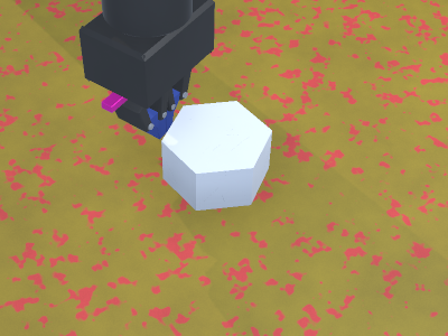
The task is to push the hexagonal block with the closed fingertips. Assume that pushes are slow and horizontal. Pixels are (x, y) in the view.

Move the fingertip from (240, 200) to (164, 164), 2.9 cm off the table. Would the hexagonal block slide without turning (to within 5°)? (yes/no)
no
